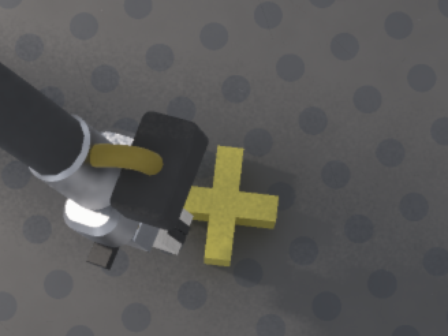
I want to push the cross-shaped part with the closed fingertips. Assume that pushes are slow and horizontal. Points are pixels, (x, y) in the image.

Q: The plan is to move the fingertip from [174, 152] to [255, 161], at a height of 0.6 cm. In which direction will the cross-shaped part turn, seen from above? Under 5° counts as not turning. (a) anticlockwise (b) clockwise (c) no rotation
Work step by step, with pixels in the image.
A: In the image, it goes mostly right.
The center of mass is at [223, 206].
The push's line passes above the center of mass.
Pushing right, above the center of mass, turns it clockwise.
Answer: b
